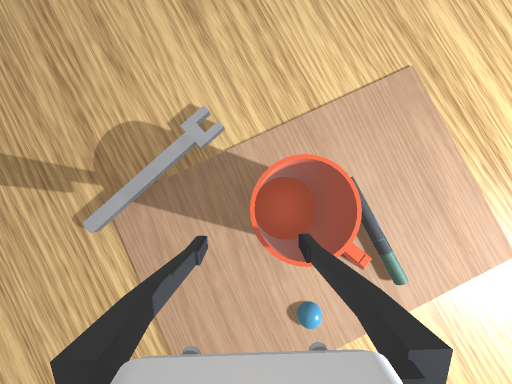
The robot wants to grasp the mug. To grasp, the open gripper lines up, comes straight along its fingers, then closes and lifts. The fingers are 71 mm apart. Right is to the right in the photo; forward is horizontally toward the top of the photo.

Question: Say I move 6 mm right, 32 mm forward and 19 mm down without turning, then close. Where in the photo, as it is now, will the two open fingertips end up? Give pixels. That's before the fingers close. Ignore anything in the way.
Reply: (220, 201) and (300, 199)

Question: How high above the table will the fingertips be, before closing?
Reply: 78 mm

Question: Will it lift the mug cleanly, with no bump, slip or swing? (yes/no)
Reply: yes

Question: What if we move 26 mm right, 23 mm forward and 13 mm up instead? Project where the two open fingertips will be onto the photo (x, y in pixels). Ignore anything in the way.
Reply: (240, 212) and (336, 210)

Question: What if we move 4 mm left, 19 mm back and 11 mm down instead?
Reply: (205, 263) and (291, 261)
